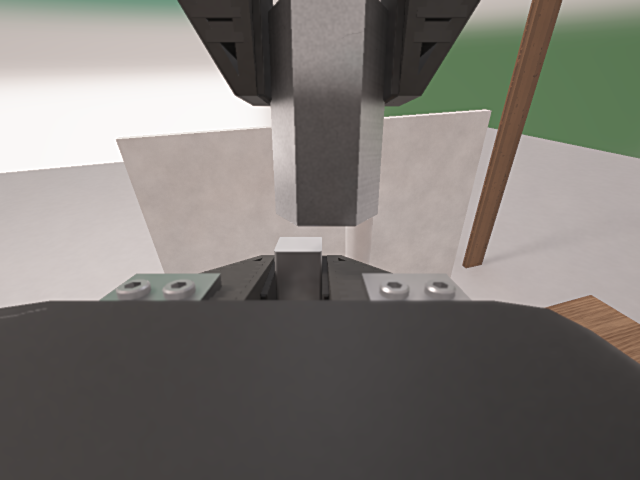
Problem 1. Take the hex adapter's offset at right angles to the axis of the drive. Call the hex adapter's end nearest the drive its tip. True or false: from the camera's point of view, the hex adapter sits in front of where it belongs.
True
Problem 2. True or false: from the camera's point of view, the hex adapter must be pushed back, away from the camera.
True
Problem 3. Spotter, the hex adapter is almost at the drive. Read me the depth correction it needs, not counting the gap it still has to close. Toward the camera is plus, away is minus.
-5.7 mm
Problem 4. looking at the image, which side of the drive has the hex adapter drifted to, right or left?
right
